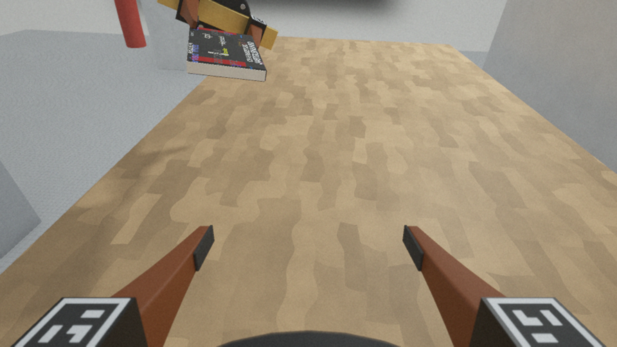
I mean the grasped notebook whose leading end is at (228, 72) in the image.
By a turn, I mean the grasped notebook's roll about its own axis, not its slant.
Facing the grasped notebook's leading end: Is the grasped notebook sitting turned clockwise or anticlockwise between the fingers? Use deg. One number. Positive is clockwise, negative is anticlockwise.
-14
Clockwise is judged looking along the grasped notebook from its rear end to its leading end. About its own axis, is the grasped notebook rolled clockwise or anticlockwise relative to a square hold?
Clockwise
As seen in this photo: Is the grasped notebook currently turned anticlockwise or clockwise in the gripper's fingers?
Anticlockwise
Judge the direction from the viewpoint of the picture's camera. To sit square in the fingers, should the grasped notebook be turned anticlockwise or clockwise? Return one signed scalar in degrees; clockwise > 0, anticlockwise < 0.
14
